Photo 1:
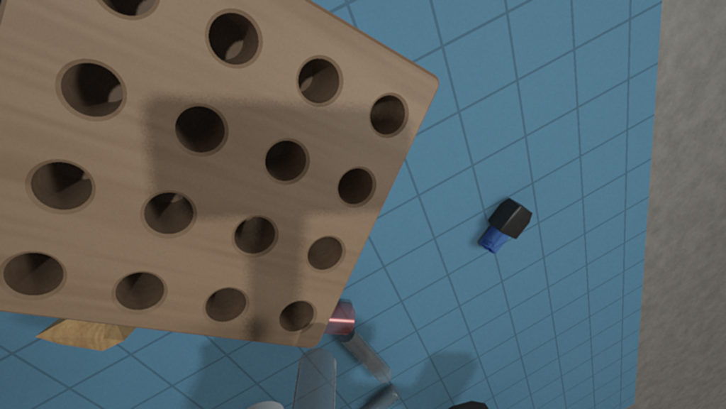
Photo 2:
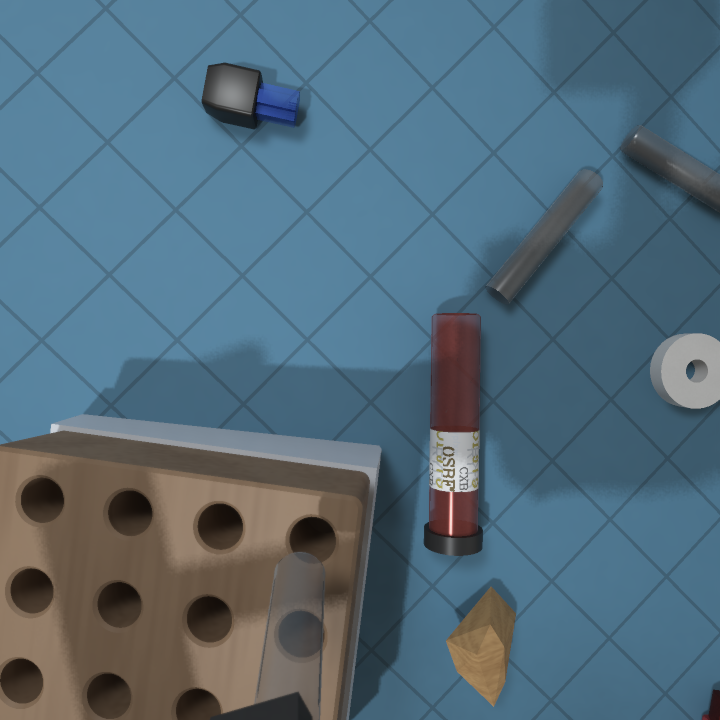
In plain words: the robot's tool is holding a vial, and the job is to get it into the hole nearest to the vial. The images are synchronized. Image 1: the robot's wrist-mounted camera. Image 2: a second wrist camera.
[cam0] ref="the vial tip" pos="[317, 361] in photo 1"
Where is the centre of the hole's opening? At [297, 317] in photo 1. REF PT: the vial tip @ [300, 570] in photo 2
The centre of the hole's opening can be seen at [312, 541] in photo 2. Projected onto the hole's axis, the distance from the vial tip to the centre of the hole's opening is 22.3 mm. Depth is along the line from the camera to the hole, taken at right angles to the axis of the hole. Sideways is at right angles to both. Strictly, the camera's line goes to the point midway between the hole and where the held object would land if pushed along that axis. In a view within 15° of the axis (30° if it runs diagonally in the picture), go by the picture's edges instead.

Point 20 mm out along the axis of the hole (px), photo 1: [314, 354]
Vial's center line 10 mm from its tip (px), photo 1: [315, 386]
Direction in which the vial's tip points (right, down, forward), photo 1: [-0.03, -0.36, 0.93]
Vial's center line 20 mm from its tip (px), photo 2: [293, 642]
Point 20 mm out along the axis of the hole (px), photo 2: [298, 569]
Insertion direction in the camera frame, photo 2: [0.08, 0.00, 1.00]
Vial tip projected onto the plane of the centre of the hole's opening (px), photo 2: [315, 539]
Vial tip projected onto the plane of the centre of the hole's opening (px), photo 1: [298, 320]
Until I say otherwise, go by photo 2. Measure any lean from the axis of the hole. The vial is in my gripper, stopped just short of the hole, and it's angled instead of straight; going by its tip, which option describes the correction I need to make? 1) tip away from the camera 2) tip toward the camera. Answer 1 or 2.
1
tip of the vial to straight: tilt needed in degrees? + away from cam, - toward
+16°
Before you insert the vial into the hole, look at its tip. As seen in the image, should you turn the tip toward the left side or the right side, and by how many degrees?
The right side, 15 degrees
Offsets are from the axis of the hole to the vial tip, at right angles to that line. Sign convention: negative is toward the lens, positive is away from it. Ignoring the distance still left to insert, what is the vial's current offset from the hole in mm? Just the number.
-1.0
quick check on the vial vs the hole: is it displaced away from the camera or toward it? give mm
toward the camera, 1.0 mm
